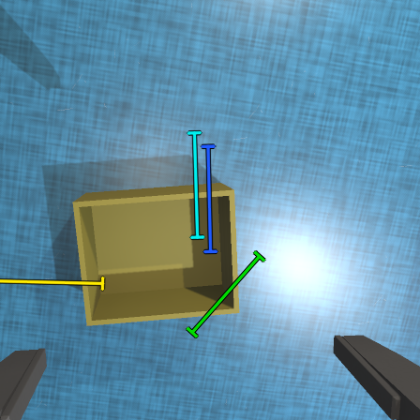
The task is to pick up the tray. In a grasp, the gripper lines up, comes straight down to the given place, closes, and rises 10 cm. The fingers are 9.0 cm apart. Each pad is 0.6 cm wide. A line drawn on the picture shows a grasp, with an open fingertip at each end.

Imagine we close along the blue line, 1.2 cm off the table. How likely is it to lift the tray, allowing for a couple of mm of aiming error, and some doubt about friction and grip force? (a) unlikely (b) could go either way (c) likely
c
